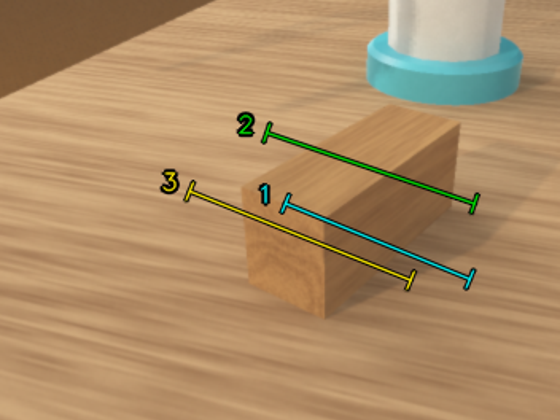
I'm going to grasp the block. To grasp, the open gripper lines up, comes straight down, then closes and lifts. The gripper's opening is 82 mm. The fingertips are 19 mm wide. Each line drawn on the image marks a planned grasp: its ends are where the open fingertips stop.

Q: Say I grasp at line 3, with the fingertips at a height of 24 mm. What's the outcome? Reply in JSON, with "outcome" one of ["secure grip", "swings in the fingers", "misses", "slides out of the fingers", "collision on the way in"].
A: {"outcome": "secure grip"}
